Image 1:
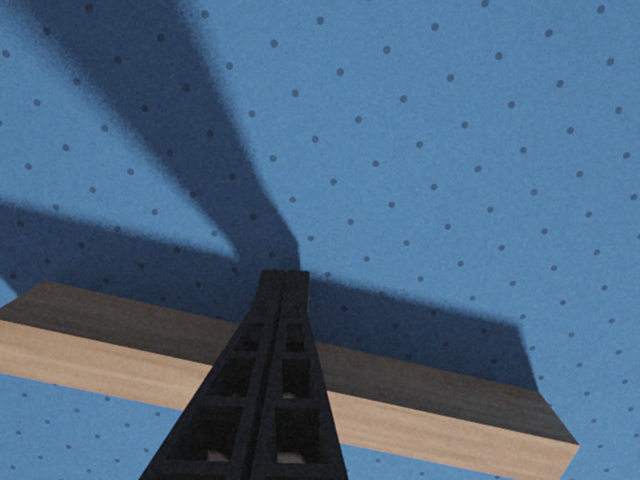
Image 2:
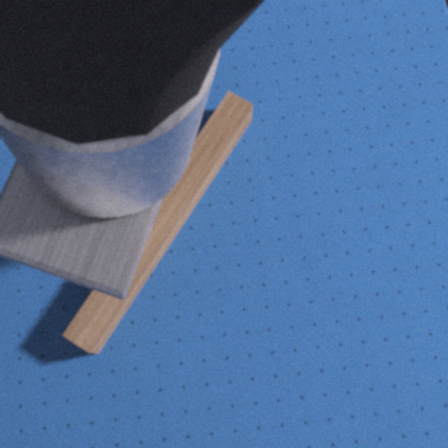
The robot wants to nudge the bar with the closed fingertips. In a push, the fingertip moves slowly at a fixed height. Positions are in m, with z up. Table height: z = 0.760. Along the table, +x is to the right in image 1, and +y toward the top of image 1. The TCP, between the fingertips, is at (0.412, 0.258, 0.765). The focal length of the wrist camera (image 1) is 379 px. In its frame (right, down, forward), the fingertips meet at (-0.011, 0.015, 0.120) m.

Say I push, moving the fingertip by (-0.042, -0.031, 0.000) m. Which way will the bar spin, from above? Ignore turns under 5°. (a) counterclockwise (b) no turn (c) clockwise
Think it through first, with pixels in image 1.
The push goes from (286, 288) to (167, 370).
In image 1, it goes mostly left.
The center of mass is at (296, 382). Projected to the push's height, it's at (297, 368).
The push's line passes above the center of mass.
Pushing left, above the center of mass, turns it counterclockwise.
Answer: a
